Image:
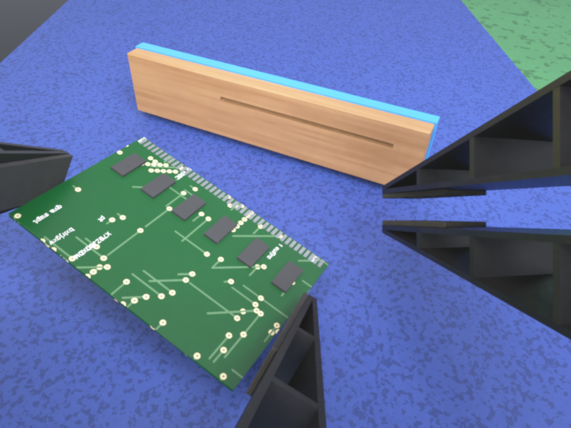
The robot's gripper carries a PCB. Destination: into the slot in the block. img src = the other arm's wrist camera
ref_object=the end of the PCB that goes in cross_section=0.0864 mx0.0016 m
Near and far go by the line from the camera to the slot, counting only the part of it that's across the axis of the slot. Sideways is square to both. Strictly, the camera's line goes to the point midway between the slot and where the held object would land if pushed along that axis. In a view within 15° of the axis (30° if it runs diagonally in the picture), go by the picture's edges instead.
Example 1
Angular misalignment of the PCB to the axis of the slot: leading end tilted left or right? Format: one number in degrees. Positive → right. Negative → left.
6

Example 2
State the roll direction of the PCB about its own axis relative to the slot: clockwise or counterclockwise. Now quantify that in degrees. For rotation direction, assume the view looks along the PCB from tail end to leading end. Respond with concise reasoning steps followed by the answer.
Across its leading end, its midline runs from (147,140) to (323,261)
Matched to the slot, that would run from (148,162) to (330,241)
So it's rolled about 15° clockwise
Answer: Clockwise, 15 degrees

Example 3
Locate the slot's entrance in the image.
(301,121)

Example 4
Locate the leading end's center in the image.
(231,198)

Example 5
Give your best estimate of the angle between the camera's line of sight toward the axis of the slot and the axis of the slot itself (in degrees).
37 degrees

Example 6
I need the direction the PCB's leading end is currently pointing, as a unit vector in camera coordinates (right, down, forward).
[0.51, -0.52, 0.68]

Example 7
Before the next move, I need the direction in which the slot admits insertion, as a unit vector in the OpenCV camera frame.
[0.43, -0.59, 0.69]

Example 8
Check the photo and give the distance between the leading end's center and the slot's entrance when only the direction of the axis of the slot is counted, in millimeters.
63.1 mm

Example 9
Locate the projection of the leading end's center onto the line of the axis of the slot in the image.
(232,198)

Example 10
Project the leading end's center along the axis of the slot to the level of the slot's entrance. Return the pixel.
(301,121)
